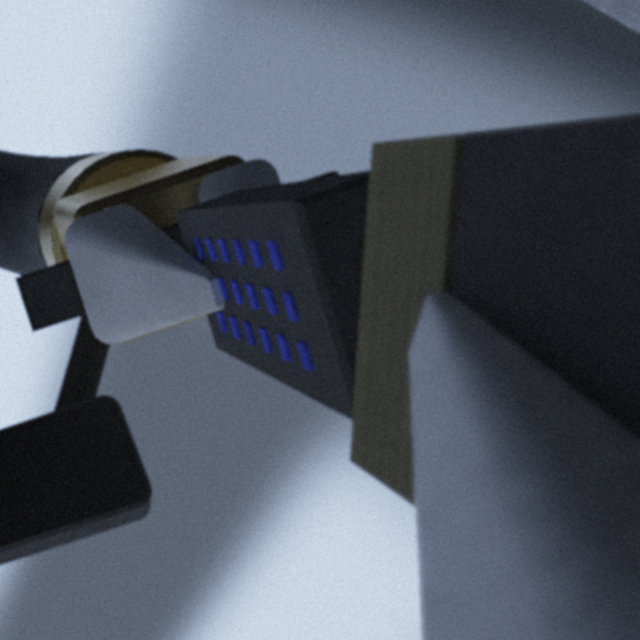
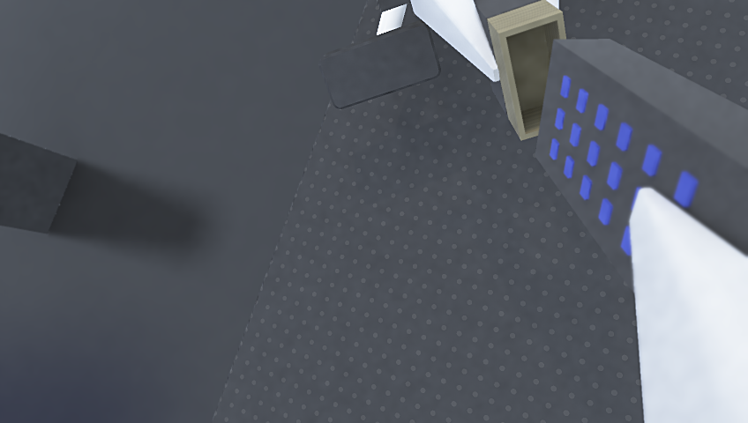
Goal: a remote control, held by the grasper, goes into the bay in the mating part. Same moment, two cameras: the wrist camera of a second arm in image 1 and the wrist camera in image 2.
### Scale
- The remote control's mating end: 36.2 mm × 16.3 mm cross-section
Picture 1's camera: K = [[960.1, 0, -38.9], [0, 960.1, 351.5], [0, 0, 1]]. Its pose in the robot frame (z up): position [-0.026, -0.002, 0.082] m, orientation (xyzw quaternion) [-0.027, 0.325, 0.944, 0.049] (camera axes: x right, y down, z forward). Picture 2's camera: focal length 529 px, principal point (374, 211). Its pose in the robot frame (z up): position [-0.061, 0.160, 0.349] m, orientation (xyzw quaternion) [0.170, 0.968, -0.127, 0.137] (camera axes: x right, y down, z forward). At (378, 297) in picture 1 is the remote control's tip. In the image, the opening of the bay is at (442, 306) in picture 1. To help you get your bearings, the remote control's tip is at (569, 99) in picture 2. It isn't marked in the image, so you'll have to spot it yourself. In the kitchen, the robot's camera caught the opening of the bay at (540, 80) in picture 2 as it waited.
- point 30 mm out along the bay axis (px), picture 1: (348, 283)
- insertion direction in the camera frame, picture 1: [0.00, 0.17, -0.99]
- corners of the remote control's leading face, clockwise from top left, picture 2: (555, 42), (603, 41), (581, 150), (537, 151)
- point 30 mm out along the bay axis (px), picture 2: (568, 113)
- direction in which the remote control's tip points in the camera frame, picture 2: [-0.03, -0.50, 0.87]
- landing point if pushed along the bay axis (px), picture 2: (546, 74)
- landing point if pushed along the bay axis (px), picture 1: (459, 318)
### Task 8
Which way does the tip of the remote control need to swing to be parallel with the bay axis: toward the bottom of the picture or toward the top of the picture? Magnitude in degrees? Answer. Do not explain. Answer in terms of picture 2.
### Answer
up, 2.8°
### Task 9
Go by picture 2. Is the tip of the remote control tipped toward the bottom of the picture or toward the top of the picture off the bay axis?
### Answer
down
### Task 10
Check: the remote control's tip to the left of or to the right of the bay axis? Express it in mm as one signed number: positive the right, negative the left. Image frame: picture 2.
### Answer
1.7
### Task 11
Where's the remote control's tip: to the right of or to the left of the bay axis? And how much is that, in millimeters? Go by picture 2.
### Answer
right, 1.7 mm
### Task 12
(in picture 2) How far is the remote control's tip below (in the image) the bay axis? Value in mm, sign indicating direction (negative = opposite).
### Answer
-2.2
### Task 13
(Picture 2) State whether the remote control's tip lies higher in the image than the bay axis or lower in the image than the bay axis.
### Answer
higher
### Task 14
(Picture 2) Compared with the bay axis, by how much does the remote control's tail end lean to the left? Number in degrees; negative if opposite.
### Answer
-0.9
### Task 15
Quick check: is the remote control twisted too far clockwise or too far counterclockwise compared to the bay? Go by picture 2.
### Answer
clockwise
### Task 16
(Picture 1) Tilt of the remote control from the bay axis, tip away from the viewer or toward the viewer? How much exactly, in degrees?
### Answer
toward, 2.3°
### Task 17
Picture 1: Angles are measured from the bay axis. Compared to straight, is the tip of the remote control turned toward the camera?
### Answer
Yes
